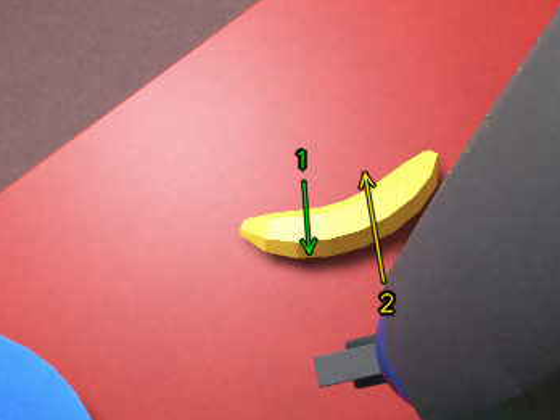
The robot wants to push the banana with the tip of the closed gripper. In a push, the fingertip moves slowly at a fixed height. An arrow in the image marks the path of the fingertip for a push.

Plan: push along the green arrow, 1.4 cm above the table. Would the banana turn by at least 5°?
Yes.
